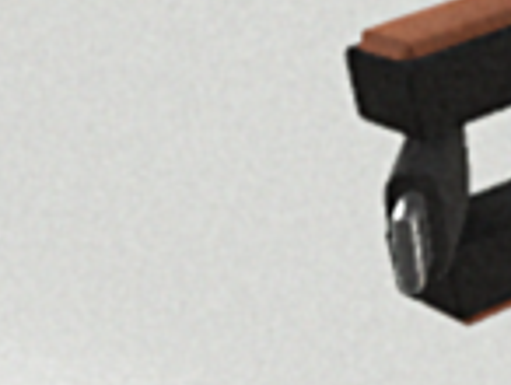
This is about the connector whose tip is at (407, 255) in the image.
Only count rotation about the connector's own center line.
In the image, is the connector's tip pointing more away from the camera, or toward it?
Toward
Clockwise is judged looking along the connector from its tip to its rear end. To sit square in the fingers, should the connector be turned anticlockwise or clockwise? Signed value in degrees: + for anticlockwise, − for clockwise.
4.7
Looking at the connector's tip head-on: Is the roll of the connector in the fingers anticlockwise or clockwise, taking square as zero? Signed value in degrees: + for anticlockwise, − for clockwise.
-4.7
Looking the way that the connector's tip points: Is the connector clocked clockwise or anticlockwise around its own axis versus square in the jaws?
Anticlockwise
